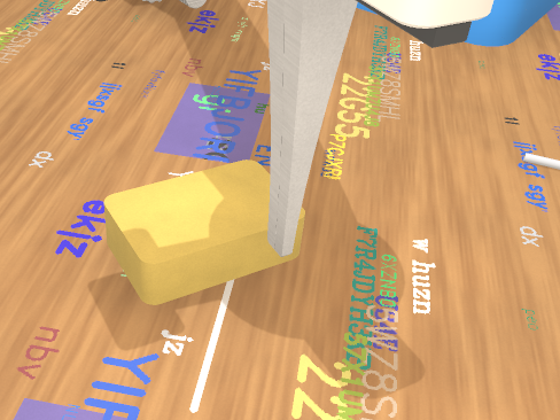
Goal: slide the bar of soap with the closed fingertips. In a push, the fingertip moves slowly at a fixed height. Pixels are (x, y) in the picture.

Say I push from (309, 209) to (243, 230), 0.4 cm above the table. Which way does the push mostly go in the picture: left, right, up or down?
left

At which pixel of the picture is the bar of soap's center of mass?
(204, 226)

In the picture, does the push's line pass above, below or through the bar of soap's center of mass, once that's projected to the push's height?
Through it

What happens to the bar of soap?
It slides along with almost no turn.
